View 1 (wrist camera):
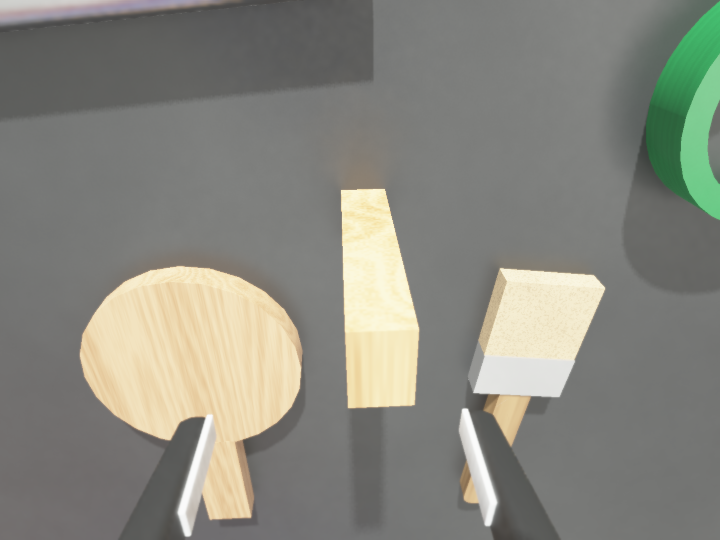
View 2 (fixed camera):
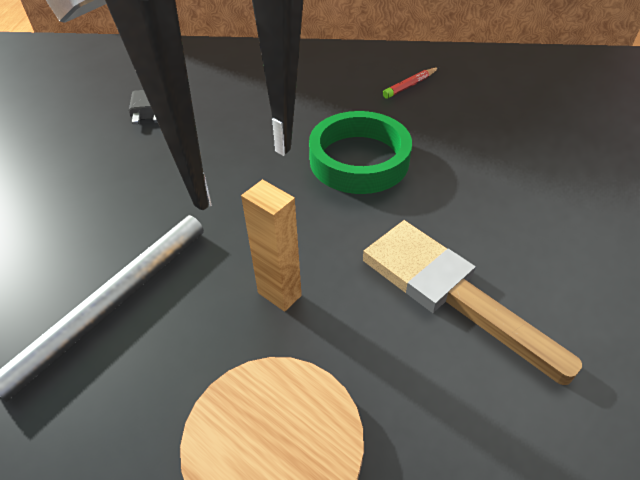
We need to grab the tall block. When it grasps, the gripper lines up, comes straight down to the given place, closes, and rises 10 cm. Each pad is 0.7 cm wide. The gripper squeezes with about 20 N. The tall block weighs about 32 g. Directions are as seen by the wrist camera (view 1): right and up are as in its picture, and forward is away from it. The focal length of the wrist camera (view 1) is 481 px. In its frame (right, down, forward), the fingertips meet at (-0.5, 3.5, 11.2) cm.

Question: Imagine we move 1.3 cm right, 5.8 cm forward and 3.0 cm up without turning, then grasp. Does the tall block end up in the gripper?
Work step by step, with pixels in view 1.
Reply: Open fingertips: (301, 284) and (461, 283)
Their height above the table: 5.7 cm
Way in: clear.
The fingers overlap it by 4.4 cm from their tips.
Width at the pads: 1.9 cm
Once gripped, the pads press on it head-on.
Weight: about 32 g
Center of mass: (370, 275), 0.1 cm horizontally from the middle of where it's gripped
The pads can hold that.
Answer: Yes.

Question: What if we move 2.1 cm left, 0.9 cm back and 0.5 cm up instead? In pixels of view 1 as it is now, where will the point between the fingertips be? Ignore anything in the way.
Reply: (240, 412)

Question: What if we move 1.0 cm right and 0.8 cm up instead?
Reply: (383, 389)
